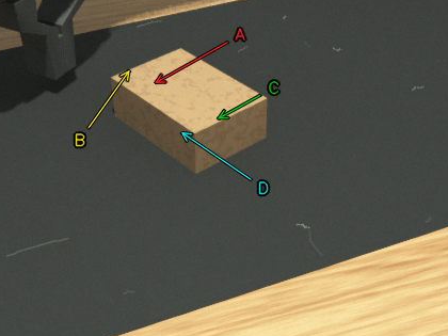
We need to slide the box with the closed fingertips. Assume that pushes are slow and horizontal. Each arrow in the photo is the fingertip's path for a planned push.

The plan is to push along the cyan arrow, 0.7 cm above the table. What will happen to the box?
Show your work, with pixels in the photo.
The push goes from (250, 179) to (182, 132).
In the photo, it goes mostly left.
The center of mass is at (187, 107). Projected to the push's height, it's at (188, 113).
The push's line passes below the center of mass.
Pushing left, below the center of mass, turns it clockwise.
Answer: It slides, and turns clockwise by about 15° (seen from above).
